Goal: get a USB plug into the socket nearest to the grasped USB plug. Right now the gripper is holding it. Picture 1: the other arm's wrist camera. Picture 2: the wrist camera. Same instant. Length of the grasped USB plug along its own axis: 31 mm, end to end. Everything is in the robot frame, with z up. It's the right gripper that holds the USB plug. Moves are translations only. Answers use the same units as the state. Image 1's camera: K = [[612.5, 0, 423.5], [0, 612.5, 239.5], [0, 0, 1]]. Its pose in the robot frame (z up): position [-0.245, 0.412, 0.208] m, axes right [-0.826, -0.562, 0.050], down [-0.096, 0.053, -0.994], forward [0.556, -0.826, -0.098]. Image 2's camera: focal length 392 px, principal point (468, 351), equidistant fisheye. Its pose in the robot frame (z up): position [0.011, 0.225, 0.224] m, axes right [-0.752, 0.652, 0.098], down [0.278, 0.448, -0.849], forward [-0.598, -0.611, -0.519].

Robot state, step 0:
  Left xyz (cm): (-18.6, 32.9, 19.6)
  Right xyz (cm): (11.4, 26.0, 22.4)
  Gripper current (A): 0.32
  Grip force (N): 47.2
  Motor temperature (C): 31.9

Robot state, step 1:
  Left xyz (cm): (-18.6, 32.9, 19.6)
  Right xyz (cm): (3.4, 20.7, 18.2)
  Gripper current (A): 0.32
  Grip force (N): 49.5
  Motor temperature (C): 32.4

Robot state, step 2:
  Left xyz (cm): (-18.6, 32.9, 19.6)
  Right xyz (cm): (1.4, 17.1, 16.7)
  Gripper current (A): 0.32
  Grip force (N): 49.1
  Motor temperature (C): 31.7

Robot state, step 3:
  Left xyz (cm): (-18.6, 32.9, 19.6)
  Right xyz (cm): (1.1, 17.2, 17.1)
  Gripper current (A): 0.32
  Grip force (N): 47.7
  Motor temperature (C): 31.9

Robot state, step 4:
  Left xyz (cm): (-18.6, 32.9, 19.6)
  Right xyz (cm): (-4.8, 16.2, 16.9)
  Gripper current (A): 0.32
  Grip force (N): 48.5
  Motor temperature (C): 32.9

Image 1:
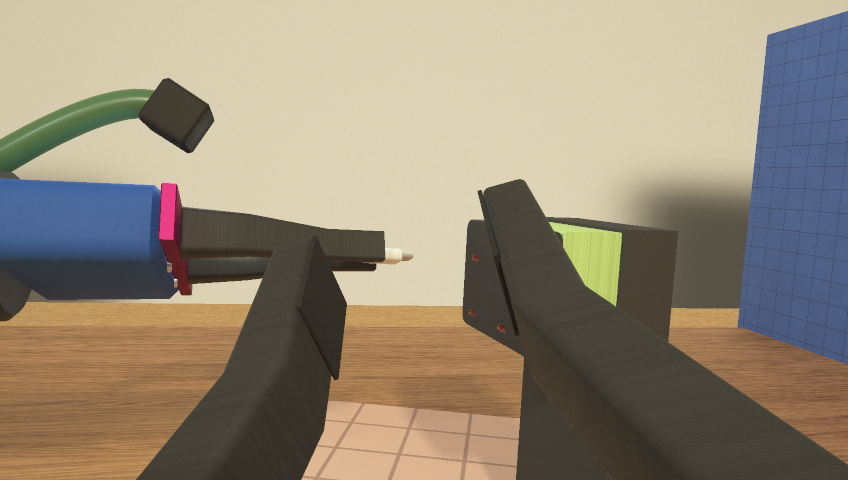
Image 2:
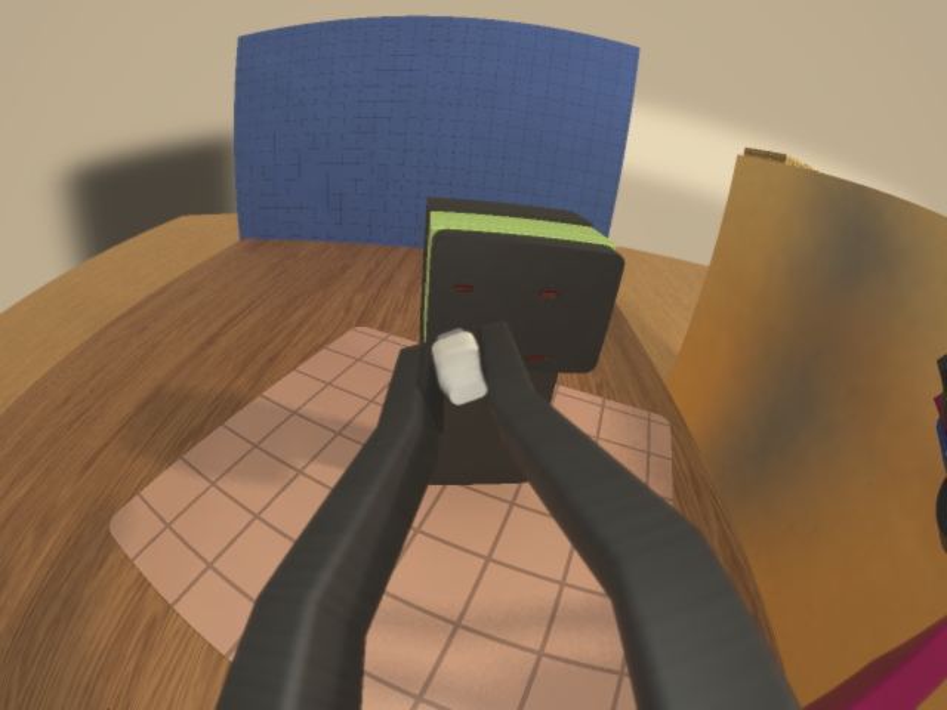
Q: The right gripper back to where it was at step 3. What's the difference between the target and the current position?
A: (5.9, 1.0, 0.2)

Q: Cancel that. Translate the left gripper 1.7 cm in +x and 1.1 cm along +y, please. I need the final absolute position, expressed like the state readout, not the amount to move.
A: (-16.9, 34.0, 19.6)

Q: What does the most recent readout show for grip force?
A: 48.5 N
